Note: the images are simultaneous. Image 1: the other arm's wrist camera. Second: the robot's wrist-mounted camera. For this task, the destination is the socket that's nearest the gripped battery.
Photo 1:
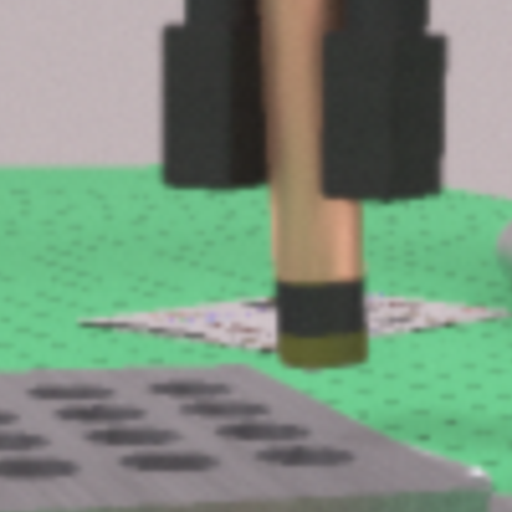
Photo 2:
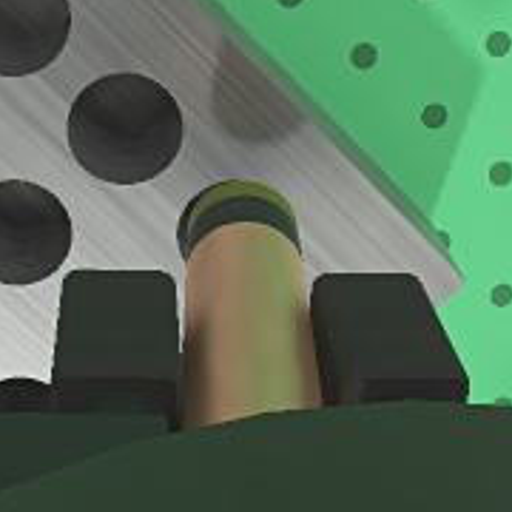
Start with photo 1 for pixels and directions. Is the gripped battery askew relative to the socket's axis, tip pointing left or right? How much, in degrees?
4 degrees right
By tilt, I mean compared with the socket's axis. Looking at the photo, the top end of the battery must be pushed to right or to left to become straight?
right
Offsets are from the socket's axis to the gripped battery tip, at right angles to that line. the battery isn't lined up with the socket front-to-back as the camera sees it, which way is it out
back, away from the camera
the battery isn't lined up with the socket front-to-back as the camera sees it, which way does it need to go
forward, toward the camera
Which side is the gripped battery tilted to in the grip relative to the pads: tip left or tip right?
Right
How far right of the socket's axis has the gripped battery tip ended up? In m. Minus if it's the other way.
0.0019
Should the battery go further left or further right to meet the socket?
left
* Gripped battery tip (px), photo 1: [323, 363]
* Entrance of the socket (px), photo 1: [305, 456]
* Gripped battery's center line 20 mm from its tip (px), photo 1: [315, 190]
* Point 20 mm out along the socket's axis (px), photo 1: [308, 282]
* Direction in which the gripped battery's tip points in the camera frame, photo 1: [0.03, 0.98, 0.21]
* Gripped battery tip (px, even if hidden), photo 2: [242, 230]
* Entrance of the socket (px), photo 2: [233, 234]
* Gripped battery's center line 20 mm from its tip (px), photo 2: [247, 327]
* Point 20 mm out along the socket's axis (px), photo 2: [249, 314]
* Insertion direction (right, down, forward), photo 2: [-0.04, -0.29, 0.96]
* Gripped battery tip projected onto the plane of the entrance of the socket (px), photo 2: [234, 194]
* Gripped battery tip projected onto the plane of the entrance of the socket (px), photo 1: [321, 450]
